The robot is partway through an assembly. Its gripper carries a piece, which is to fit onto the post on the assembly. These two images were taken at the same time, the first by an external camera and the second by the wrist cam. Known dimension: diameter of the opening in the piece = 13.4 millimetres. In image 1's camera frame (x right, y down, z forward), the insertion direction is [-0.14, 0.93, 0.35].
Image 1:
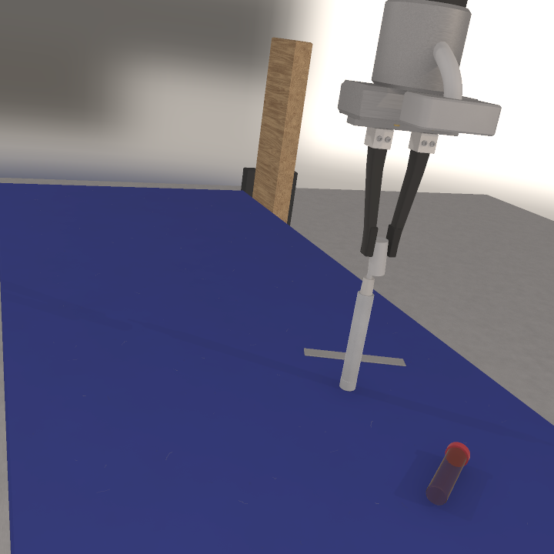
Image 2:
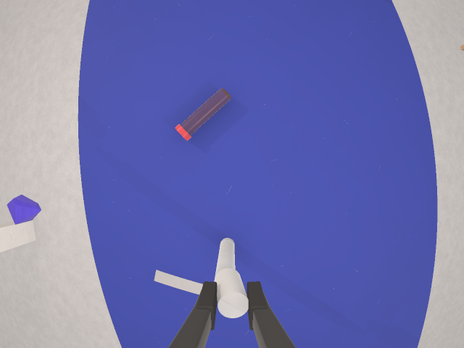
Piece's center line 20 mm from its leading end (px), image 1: (378, 253)
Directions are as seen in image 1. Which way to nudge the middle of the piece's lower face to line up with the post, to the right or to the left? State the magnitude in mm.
5.7 mm left
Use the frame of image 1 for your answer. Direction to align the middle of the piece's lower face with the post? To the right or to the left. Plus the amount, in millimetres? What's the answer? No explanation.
5.7 mm left
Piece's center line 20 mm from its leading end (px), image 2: (231, 293)
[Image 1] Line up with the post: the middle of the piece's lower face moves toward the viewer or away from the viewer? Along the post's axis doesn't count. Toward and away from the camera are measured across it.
Away
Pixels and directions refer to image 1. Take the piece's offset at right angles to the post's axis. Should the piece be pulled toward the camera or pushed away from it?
pushed
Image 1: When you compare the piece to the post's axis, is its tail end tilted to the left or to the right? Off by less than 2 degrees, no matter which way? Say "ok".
Left
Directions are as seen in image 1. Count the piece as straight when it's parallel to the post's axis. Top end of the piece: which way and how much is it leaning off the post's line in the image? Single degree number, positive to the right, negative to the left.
-4.8°
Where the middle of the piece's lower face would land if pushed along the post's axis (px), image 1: (376, 274)
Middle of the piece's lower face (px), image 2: (228, 279)
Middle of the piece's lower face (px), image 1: (376, 273)
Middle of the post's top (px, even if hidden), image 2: (223, 301)
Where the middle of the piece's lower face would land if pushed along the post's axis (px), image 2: (228, 278)
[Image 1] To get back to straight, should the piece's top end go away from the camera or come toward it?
Away
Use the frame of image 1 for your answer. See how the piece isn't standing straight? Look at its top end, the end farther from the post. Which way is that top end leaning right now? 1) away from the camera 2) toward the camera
2
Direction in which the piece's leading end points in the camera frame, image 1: [-0.04, 0.92, 0.38]
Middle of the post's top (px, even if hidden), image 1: (371, 267)
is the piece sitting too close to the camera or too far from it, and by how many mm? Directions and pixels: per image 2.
too close to the camera, 17.4 mm
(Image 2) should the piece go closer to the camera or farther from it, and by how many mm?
farther from the camera, 17.4 mm
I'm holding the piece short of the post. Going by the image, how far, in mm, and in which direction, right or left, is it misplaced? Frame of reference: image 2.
2.1 mm, right
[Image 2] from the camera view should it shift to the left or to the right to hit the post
to the left
